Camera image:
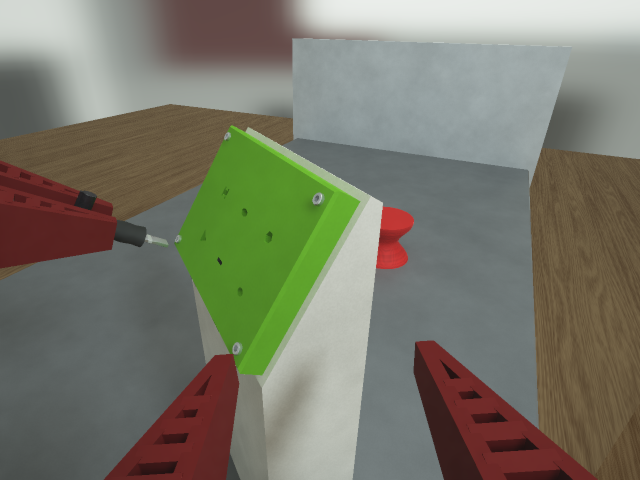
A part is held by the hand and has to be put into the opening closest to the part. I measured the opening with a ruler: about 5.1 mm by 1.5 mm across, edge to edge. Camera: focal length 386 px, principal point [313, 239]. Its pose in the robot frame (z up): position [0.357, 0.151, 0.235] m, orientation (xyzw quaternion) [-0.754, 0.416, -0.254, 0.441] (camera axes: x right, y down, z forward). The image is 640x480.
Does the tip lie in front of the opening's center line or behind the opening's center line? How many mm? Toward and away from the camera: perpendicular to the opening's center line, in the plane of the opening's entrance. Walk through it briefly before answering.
Tip at [166, 243], opening at [219, 261]
Gap along the axis ≈ 22.4 mm
Pushed straight in, it lands at [220, 258]
Its miss has a component of 0.5 px toward the viewer
Scale that way ≈ 1.16 px/mm
Offset = 0.5 / 1.16 = 0.4 mm
=> 0.4 mm in front

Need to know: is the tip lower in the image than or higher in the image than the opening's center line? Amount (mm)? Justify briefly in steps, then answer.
Tip at [166, 243], opening at [219, 261]
Gap along the axis ≈ 22.4 mm
Pushed straight in, it lands at [220, 258]
Its miss has a component of 2.8 px toward the top of the picture
Scale that way ≈ 2.52 px/mm
Offset = 2.8 / 2.52 = 1.1 mm
=> 1.1 mm higher

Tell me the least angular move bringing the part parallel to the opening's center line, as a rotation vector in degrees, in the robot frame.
[0, 0, 0]

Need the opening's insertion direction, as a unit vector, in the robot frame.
[0.74, -0.41, -0.53]

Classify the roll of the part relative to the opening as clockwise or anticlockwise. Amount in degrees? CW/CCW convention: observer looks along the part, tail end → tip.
Unclear from this view: somewhere between 15° clockwise and 20° anticlockwise. I'd look again from closer, or from another side.

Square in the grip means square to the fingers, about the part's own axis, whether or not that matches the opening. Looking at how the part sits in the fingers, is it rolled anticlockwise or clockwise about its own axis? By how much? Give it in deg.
Hard to tell from this view: probably between 25° clockwise and 10° anticlockwise. I'd look again from closer, or from another side.

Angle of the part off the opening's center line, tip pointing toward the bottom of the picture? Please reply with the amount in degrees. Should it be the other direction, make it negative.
0
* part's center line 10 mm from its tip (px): [138, 236]
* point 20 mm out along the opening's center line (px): [171, 248]
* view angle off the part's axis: 71°
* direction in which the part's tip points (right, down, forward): [0.73, 0.27, 0.63]
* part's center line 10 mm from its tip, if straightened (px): [138, 236]
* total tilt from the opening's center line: 0°
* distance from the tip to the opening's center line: 1.2 mm
